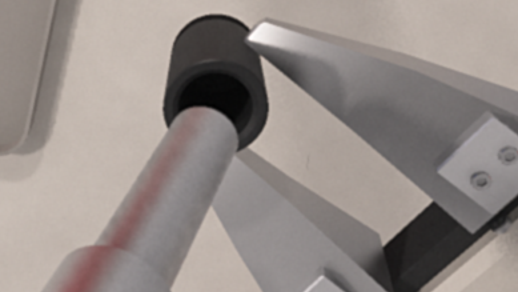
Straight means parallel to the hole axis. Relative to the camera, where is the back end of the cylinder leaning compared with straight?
Away from the camera
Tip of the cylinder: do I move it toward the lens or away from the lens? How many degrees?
Away from the lens, 6°
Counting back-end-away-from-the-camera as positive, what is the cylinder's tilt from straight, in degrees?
6 degrees
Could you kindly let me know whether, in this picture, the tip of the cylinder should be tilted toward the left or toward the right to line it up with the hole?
The tip should be tilted toward the left.
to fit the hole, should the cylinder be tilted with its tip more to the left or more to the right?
left
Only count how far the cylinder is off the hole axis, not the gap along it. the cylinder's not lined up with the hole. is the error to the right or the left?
to the left
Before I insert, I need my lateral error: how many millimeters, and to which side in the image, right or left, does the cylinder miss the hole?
2.2 mm, left
